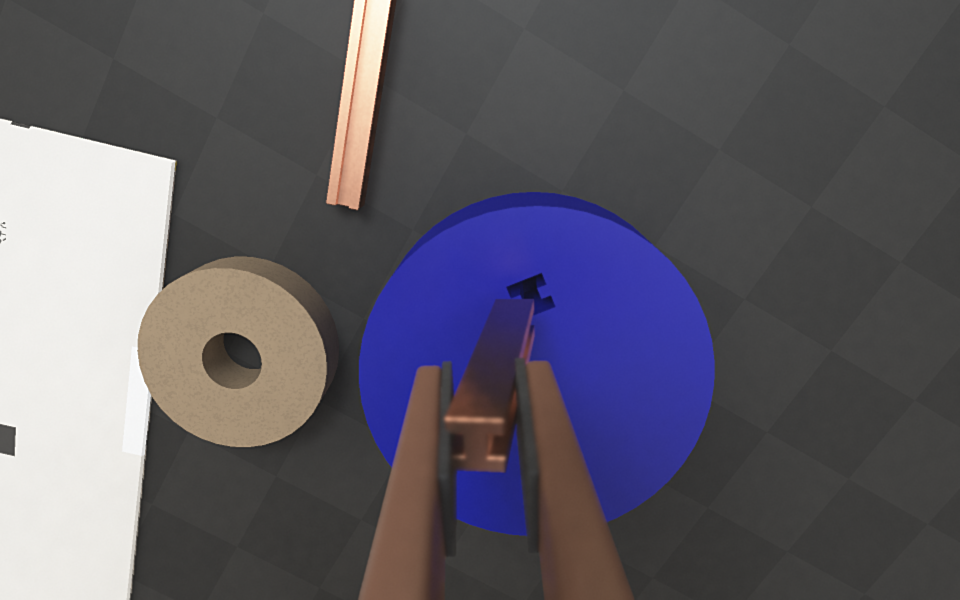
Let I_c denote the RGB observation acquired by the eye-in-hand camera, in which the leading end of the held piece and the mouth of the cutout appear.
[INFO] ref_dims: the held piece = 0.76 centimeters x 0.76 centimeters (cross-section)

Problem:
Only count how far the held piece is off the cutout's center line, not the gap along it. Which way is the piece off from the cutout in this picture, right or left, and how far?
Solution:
Left, 4 mm
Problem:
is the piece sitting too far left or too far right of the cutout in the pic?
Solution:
too far left
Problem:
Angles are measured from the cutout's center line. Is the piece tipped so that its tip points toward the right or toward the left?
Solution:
Its tip points toward the right.
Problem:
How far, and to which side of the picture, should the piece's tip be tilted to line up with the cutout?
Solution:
7° to the left
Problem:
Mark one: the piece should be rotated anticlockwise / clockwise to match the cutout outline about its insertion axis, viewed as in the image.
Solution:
anticlockwise
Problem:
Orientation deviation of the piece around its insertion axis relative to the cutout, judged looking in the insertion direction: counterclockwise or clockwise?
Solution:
clockwise
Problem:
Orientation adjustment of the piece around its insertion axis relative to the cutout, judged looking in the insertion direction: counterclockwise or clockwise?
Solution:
counterclockwise
